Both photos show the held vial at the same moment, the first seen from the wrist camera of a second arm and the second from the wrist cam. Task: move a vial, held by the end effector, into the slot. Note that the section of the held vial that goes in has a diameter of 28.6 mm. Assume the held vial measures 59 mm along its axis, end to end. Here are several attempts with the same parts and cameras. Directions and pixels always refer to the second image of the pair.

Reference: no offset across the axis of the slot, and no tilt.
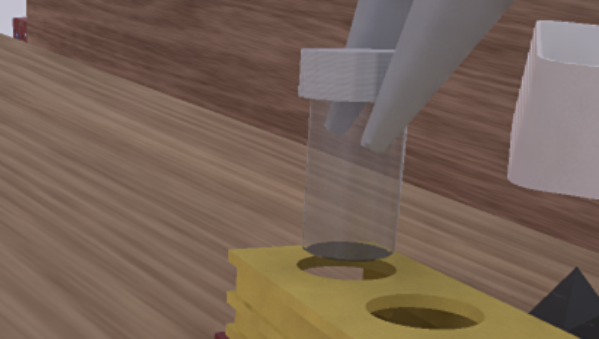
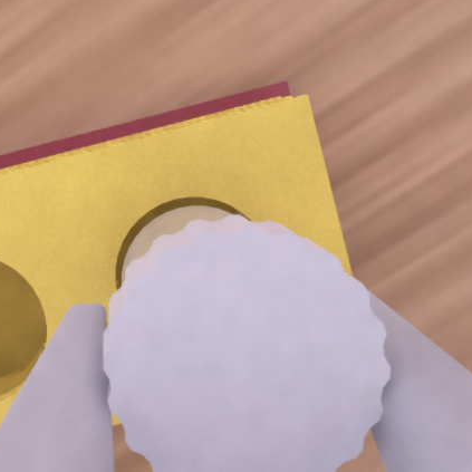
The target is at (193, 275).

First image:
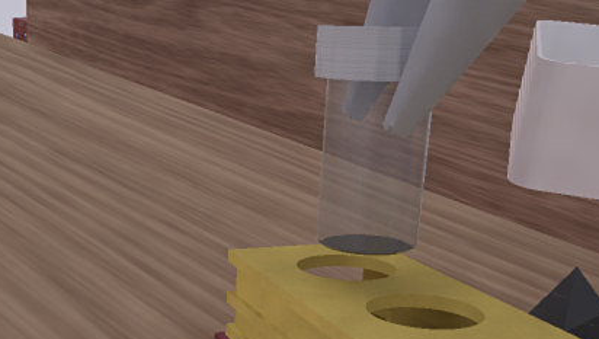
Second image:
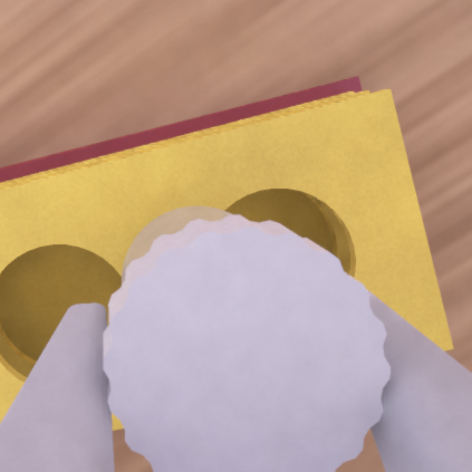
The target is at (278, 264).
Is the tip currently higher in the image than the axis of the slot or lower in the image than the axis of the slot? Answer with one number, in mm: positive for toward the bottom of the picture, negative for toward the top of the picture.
1

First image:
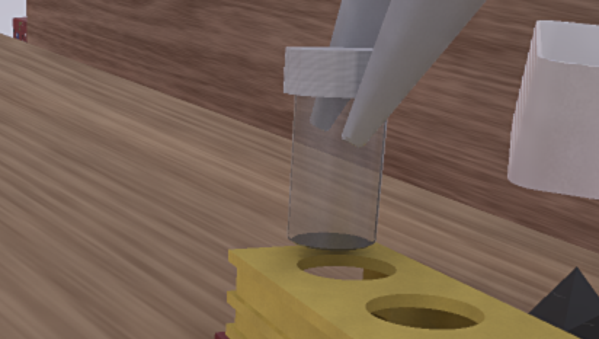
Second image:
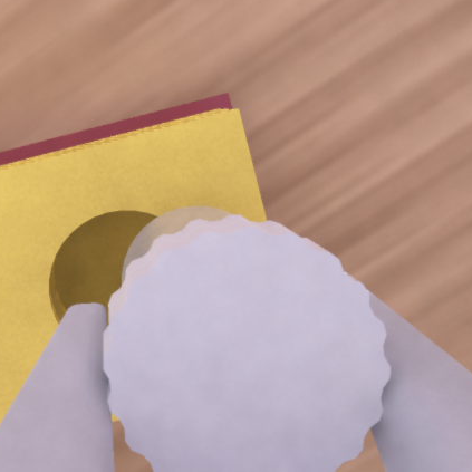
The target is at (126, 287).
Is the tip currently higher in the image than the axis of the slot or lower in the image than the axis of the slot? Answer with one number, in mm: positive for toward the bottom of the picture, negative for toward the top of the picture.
-3
